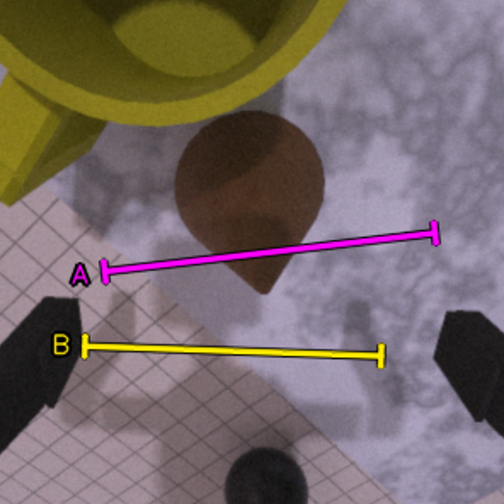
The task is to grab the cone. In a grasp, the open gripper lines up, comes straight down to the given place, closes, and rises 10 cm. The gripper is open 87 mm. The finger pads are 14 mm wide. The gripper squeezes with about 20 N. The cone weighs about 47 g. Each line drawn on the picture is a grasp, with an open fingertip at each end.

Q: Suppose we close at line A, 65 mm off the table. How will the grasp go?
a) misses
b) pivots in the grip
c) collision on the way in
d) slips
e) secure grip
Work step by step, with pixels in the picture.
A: Open fingertips: [104, 271] and [435, 233]
Way in: clear.
The fingers overlap it by 20 mm from their tips.
Width at the pads: 15 mm
Once gripped, the pads press on it about 20° from head-on.
Weight: about 47 g
Center of mass: [251, 207], 0 mm horizontally from the middle of where it's gripped
The pads can hold that.
Answer: e
